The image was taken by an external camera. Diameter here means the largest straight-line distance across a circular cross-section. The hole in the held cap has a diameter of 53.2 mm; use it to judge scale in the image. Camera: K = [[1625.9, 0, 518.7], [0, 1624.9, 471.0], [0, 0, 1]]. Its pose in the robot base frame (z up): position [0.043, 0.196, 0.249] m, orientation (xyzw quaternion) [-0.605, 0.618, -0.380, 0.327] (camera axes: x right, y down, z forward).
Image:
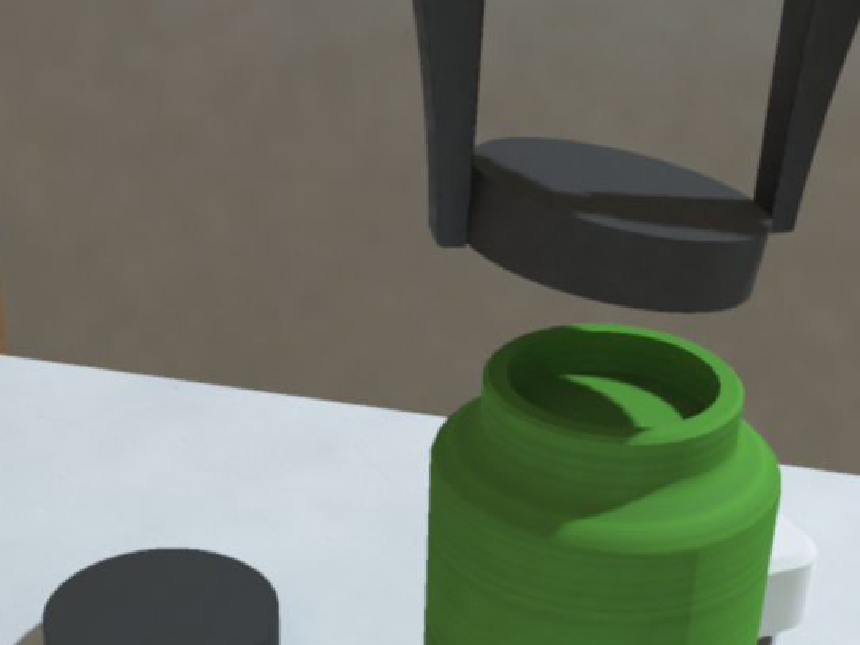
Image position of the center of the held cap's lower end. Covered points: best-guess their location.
(604, 254)
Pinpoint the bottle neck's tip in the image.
(613, 376)
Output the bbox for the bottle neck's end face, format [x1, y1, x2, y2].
[488, 323, 739, 436]
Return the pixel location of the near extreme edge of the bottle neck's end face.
(608, 435)
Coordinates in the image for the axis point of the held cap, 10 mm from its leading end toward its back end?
(616, 204)
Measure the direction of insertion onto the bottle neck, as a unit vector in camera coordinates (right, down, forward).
[-0.06, 0.87, 0.50]
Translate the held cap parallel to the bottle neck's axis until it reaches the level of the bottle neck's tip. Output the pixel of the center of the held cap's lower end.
(594, 369)
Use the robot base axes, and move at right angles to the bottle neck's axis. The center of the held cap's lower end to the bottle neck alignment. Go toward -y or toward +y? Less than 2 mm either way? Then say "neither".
-y
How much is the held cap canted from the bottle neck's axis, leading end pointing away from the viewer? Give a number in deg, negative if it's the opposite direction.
-5
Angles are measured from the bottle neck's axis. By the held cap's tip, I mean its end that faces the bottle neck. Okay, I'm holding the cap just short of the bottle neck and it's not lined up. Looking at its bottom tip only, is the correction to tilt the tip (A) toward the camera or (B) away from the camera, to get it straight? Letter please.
B
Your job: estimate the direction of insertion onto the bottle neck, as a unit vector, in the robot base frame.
[0.00, 0.00, -1.00]
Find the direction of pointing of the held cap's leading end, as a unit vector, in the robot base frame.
[-0.07, 0.16, -0.99]
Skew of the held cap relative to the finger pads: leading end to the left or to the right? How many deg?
left, 10°
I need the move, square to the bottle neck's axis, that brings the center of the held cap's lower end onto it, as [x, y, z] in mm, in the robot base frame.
[-2.8, -3.5, 0.0]
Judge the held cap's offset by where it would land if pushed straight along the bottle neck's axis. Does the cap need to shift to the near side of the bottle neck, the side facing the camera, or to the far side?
near
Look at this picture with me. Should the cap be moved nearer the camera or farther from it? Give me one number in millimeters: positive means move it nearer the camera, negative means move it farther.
+2.3 mm
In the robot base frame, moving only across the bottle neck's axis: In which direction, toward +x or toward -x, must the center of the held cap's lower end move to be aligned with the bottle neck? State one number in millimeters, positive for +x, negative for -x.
-2.8
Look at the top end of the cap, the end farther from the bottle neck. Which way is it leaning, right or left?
Right
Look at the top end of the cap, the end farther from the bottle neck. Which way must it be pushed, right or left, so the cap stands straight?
Left
